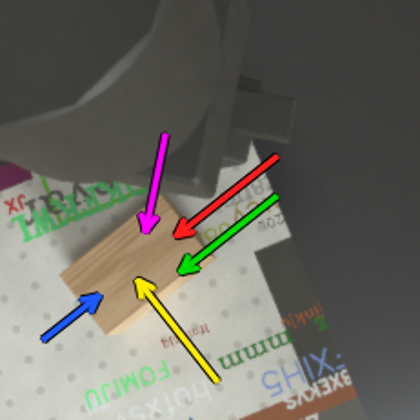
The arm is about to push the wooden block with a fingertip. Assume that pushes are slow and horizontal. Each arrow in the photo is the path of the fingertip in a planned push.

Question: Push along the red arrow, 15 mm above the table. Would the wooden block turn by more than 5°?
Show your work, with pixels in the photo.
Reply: The push goes from [276, 157] to [176, 235].
In the photo, it goes mostly left.
The center of mass is at [140, 266].
The push's line passes through the center of mass.
Pushing left, through the center of mass, slides it with almost no turn.
Answer: No.
